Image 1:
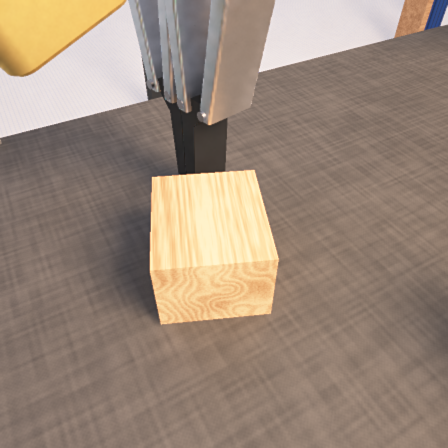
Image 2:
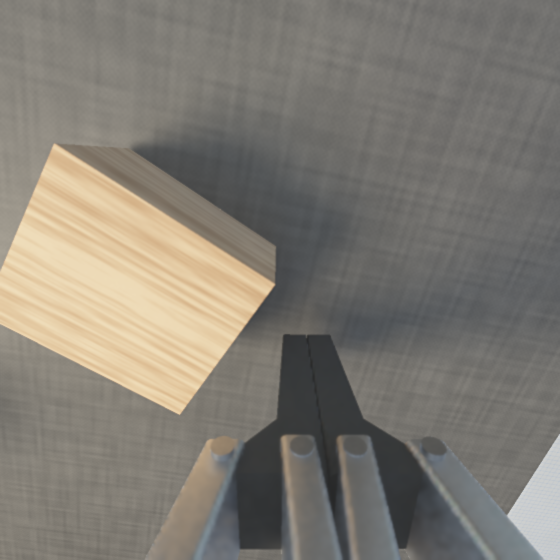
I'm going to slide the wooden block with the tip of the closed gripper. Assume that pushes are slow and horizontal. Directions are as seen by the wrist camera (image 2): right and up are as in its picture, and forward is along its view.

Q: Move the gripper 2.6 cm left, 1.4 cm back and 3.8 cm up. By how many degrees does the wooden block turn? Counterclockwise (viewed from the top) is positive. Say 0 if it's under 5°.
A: 35

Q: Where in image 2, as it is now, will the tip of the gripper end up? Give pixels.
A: (224, 248)

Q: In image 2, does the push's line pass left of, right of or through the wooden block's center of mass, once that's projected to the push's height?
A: Right of it
